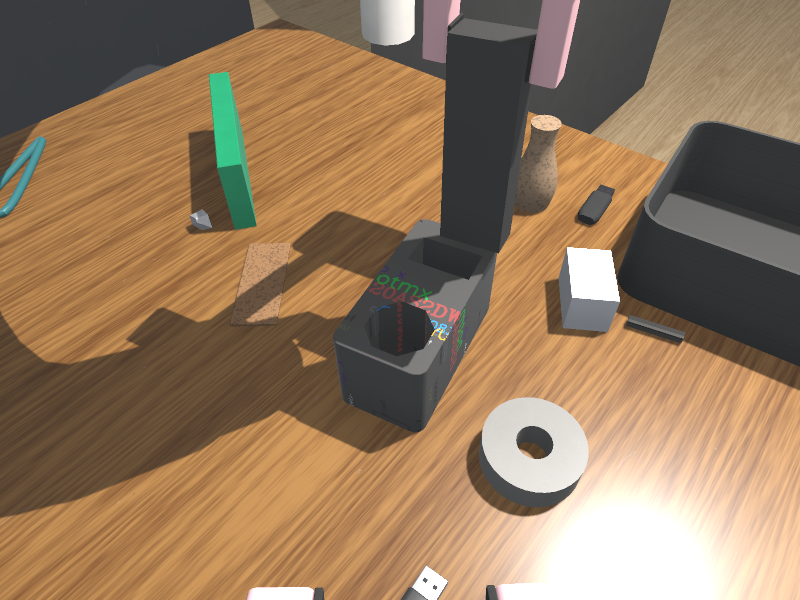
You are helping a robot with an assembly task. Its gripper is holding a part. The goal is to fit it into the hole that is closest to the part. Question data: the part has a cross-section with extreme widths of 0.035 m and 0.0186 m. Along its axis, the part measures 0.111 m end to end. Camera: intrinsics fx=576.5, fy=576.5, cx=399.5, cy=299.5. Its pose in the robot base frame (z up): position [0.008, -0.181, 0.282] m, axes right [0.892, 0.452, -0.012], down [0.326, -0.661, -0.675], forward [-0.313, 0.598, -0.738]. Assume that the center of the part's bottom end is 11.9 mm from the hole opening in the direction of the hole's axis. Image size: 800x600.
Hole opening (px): x=445, y=257
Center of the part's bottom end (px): x=475, y=235
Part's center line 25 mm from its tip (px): x=478, y=198
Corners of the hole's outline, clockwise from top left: x=423, y=237, x=482, y=256, x=468, y=279, x=407, y=259
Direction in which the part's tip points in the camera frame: [0.02, 0.70, 0.71]
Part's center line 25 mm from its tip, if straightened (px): x=479, y=199
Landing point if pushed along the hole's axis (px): x=473, y=250
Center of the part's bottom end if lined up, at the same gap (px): x=446, y=242
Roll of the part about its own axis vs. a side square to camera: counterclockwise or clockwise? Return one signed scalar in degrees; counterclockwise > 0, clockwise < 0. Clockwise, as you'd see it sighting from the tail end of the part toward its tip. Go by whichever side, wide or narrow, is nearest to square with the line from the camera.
-18
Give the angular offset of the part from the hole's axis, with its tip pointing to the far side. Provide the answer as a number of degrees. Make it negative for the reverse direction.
-2
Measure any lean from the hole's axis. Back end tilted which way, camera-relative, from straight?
Away from the camera.
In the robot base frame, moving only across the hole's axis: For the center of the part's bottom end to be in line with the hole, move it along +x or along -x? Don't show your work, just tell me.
-x
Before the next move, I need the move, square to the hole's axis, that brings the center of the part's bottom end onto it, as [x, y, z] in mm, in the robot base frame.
[-12.2, -12.6, 0.0]
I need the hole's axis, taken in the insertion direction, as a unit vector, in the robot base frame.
[0.00, 0.00, -1.00]
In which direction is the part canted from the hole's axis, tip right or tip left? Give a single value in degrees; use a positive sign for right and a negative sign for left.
+1
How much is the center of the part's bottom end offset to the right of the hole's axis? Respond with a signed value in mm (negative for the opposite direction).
+15.6
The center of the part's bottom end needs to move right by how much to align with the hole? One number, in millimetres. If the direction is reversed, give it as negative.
-15.6
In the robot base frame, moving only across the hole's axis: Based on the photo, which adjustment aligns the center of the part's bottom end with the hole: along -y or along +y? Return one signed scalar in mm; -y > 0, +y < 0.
+12.6
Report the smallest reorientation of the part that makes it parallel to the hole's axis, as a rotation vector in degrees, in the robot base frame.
[2, 1, 0]
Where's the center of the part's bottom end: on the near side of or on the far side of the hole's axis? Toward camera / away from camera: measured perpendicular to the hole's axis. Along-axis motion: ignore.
Far side
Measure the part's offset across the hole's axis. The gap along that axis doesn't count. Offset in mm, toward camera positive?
-7.8 mm
